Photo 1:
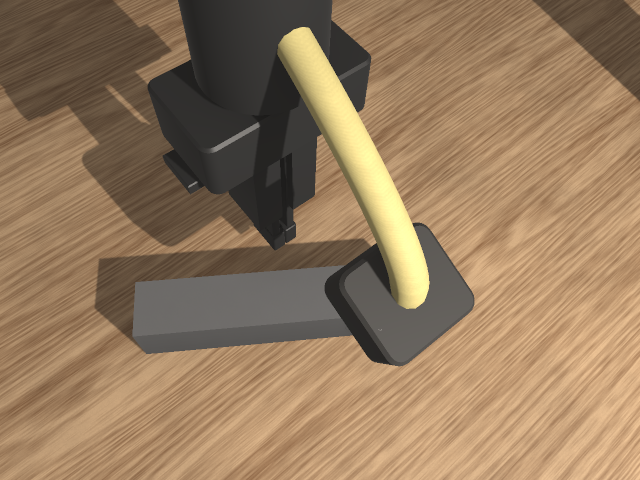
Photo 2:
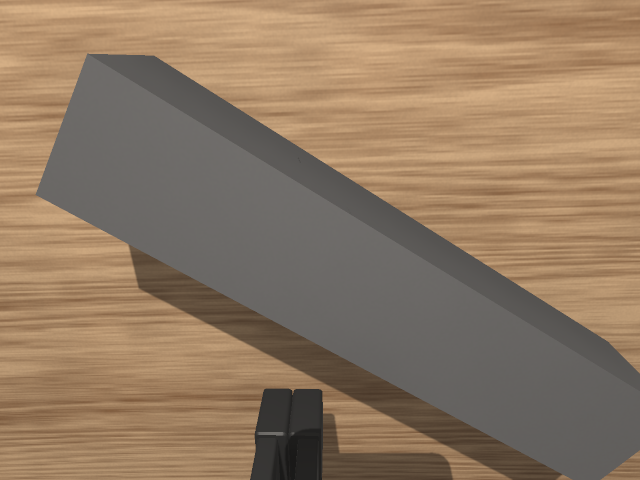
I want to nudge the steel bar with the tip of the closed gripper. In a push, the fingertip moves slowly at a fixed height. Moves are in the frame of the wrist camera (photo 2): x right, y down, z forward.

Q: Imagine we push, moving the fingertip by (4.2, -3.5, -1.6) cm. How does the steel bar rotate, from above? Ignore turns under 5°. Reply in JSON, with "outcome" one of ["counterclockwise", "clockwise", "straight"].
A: {"outcome": "counterclockwise"}

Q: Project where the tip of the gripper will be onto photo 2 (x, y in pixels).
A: (457, 305)
